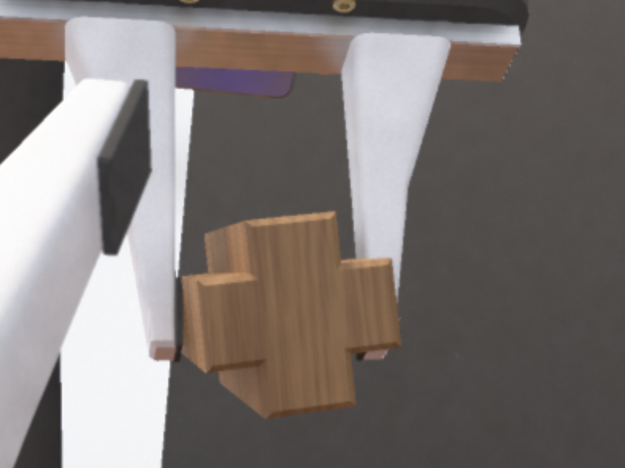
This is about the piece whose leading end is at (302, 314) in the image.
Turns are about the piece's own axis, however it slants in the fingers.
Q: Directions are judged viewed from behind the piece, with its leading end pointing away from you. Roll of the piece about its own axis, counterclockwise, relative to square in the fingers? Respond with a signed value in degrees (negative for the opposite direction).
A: -7
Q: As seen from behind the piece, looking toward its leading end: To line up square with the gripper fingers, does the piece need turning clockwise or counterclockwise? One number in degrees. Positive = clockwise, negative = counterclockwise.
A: -7
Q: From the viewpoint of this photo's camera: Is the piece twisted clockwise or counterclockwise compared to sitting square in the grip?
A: counterclockwise
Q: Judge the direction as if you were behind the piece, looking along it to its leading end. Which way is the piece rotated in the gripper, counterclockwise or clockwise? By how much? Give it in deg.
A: clockwise, 7°
